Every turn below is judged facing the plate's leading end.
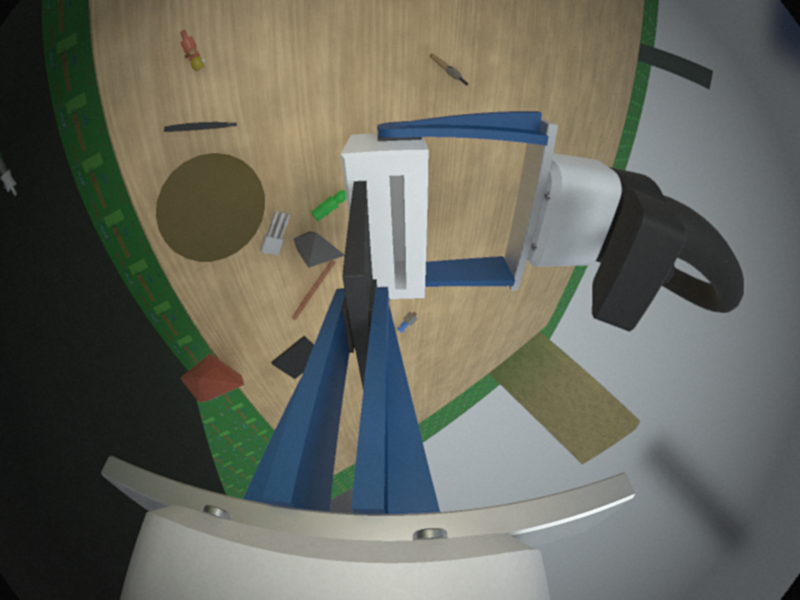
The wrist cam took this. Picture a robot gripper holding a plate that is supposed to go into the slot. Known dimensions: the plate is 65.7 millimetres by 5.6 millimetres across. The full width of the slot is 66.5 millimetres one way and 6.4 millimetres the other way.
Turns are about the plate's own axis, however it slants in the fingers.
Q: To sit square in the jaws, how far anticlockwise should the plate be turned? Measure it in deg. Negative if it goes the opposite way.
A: -2
